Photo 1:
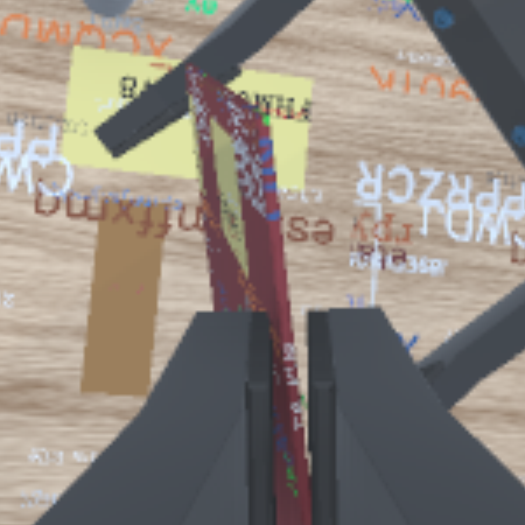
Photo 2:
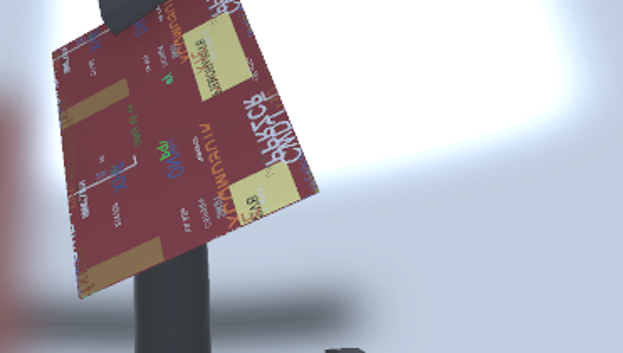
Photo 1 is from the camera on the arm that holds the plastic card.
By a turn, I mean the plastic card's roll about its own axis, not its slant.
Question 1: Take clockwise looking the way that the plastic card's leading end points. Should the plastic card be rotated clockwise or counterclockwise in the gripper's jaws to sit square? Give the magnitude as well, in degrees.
clockwise, 5 deg
